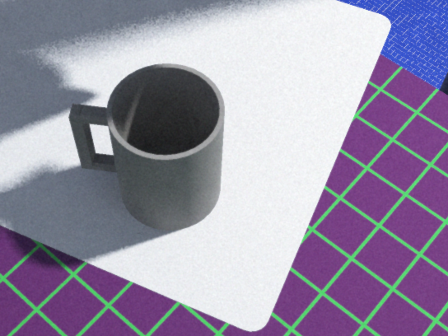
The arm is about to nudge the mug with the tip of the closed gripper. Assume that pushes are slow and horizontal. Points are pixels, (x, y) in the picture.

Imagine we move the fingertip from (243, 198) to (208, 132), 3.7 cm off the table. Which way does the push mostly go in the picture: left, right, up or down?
up

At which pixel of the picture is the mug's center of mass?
(160, 154)

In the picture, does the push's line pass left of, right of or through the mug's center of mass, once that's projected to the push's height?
Right of it

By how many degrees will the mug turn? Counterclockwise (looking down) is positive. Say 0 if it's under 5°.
30
